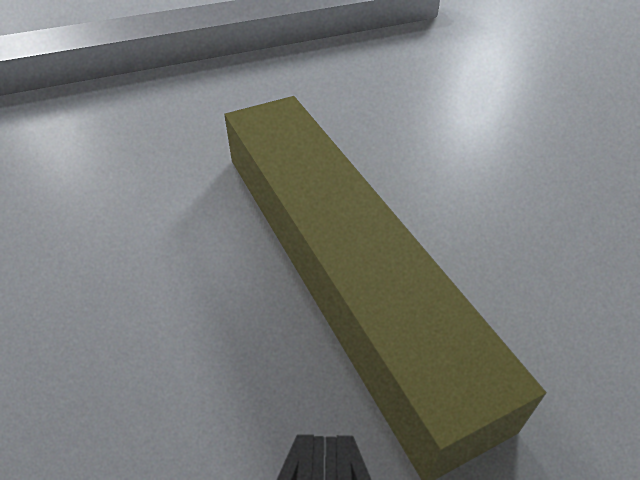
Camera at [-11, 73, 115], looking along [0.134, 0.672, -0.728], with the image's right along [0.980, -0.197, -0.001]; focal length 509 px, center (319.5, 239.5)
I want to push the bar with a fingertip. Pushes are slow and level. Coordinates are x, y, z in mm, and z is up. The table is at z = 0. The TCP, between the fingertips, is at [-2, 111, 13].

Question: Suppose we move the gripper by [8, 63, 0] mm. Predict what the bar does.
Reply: It slides along with almost no turn.

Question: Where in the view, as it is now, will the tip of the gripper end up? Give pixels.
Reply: [308, 222]

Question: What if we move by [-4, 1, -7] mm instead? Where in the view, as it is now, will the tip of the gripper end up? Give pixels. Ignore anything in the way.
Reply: [305, 460]
